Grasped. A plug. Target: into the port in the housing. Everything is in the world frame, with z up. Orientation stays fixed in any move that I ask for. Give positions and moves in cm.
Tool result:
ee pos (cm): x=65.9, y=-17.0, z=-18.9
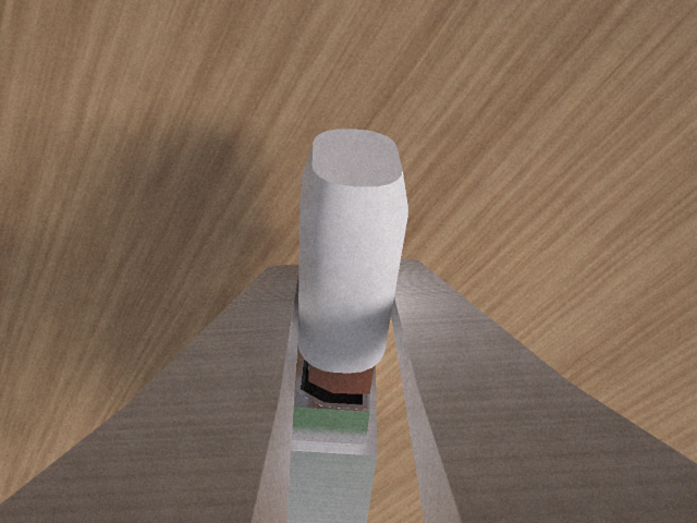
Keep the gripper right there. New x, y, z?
x=65.9, y=-17.0, z=-18.9
